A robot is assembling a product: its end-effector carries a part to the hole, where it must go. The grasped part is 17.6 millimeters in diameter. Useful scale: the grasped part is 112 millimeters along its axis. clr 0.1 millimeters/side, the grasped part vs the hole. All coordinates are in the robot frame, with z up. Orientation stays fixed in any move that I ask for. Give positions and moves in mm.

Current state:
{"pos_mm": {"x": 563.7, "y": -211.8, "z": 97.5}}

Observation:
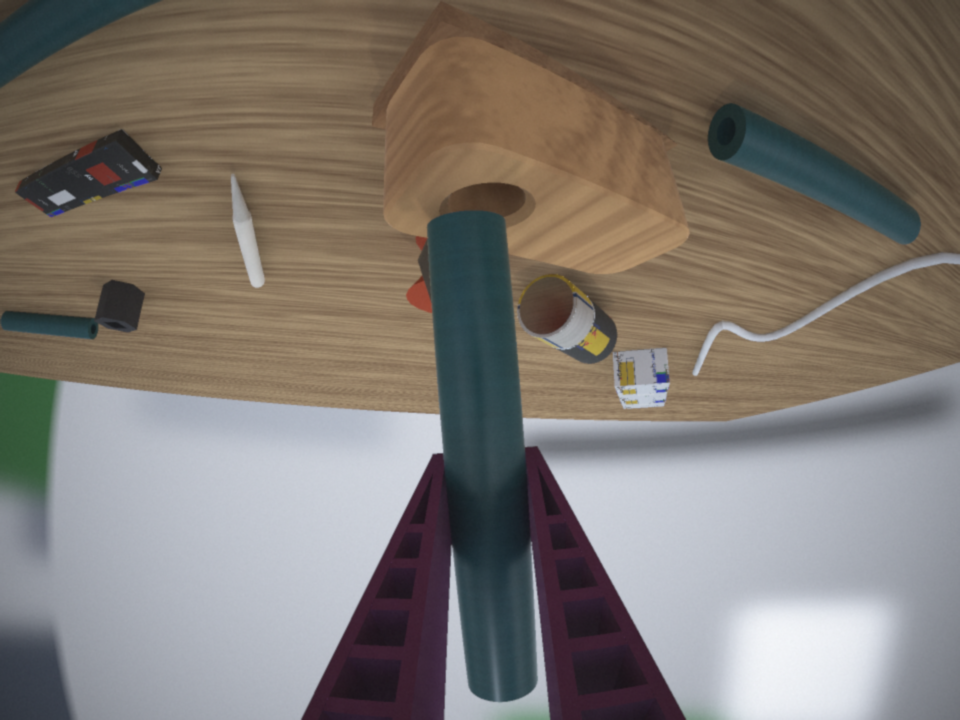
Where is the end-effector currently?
{"x": 563.7, "y": -211.8, "z": 97.5}

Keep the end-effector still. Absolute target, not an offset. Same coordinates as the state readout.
{"x": 563.7, "y": -211.8, "z": 97.5}
